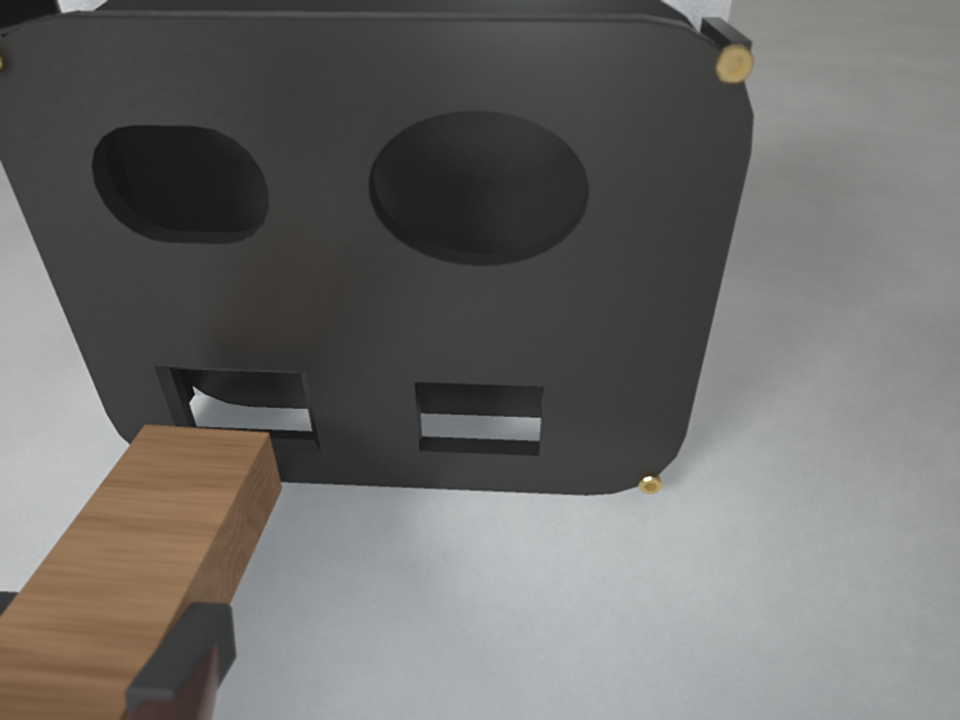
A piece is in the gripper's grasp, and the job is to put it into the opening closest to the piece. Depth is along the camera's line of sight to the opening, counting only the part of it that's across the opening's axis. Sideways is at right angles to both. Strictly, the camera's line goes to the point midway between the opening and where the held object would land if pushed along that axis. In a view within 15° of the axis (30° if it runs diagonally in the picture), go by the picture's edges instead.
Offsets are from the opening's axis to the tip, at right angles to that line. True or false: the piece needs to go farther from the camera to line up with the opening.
True
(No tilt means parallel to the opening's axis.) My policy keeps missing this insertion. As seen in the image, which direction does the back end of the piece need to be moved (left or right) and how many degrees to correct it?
Right, 1.5 degrees
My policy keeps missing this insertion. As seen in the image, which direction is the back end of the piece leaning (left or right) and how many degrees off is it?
Left, 1.5 degrees
